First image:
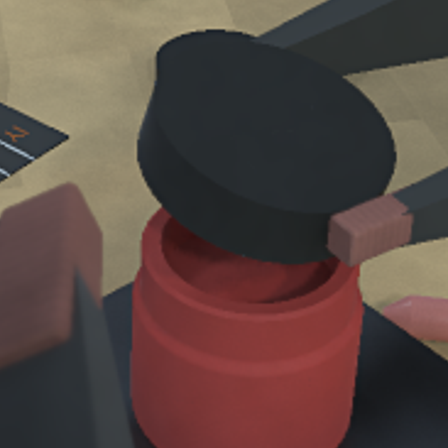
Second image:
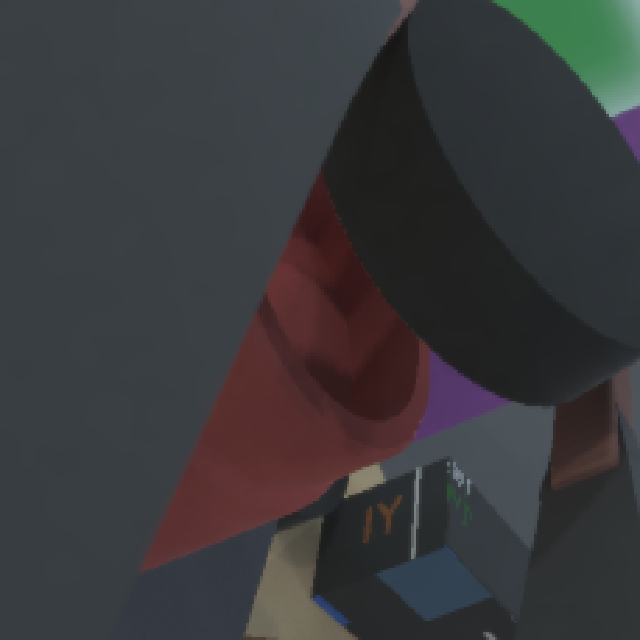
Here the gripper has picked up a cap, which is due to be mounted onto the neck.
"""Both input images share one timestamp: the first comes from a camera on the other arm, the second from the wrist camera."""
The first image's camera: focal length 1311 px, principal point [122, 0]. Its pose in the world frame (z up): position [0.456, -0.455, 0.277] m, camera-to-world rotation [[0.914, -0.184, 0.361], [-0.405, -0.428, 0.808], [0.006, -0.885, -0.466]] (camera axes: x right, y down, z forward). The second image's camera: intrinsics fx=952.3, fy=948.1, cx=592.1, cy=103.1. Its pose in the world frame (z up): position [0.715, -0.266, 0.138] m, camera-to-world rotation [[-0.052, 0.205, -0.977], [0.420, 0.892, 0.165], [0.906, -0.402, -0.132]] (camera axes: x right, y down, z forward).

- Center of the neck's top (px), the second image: [343, 273]
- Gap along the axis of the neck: 21.0 mm
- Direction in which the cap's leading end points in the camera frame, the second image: [-0.78, 0.55, 0.31]
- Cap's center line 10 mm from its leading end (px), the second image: [525, 180]
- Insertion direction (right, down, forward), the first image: [-0.01, 0.88, 0.47]
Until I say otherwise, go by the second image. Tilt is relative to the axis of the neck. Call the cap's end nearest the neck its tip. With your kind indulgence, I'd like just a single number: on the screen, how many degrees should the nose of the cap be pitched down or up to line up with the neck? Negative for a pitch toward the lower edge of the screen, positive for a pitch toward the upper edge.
+10°
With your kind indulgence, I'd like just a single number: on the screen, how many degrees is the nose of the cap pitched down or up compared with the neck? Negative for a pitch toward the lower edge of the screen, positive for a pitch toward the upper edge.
-10°
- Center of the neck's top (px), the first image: [250, 243]
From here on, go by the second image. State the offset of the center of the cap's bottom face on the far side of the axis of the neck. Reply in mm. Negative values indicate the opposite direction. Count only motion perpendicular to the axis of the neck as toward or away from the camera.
0.0
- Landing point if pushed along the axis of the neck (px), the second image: [343, 273]
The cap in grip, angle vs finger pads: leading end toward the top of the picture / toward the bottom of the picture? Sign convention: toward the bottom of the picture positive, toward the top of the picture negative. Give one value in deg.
13
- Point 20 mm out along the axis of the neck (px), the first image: [254, 175]
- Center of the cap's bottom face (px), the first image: [255, 171]
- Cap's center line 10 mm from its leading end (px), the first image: [267, 140]
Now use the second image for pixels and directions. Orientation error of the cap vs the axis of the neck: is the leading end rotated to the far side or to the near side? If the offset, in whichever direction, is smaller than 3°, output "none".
Far side
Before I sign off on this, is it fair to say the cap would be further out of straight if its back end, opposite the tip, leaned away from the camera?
No
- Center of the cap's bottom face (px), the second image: [472, 217]
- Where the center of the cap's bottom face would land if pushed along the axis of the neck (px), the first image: [250, 243]
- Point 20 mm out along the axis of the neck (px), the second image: [466, 219]
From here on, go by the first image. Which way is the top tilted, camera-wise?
Toward the camera.
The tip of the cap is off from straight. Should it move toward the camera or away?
toward
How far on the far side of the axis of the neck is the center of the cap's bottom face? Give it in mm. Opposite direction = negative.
0.0
